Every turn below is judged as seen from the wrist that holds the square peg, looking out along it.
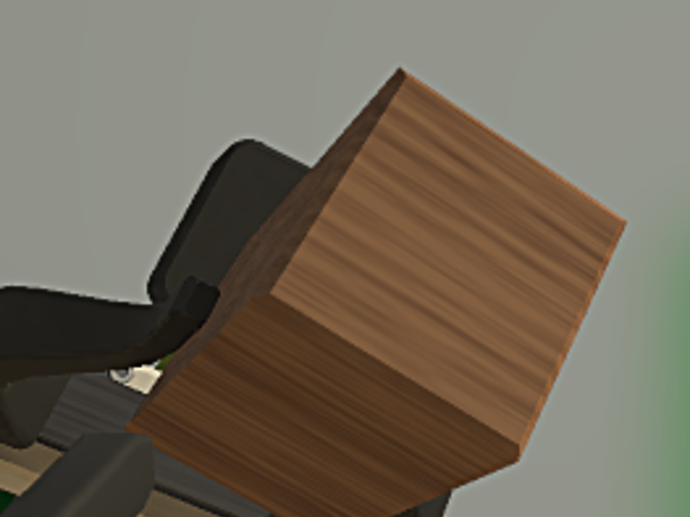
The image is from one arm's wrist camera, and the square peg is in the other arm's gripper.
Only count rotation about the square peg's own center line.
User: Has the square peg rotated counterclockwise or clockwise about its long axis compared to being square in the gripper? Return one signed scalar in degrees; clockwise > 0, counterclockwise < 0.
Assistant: -7
